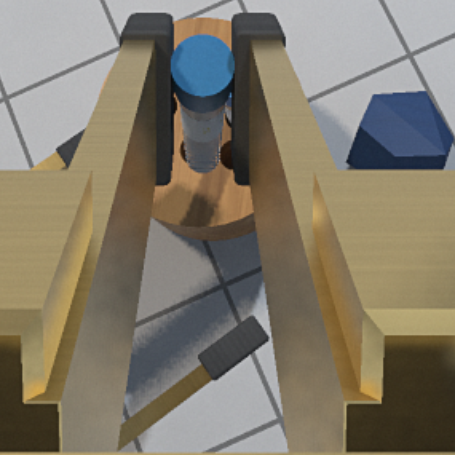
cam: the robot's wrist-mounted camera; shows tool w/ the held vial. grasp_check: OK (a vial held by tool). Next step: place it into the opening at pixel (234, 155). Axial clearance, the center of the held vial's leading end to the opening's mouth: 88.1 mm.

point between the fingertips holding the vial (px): [202, 83]

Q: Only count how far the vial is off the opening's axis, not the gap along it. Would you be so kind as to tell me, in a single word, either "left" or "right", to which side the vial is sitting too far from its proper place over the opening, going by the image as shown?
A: left

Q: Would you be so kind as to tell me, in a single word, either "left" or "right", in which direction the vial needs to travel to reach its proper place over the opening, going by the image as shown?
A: right
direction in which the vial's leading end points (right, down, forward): [0.00, 0.26, 0.96]

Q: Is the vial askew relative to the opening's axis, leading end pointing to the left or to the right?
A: left

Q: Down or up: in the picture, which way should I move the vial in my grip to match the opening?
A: up
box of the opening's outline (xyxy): [219, 139, 250, 170]
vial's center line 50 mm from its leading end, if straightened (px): [180, 117]
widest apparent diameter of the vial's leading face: 31 px
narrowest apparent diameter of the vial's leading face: 30 px
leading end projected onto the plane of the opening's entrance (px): [226, 198]
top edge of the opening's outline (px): [234, 139]
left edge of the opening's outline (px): [219, 155]
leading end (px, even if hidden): [202, 157]
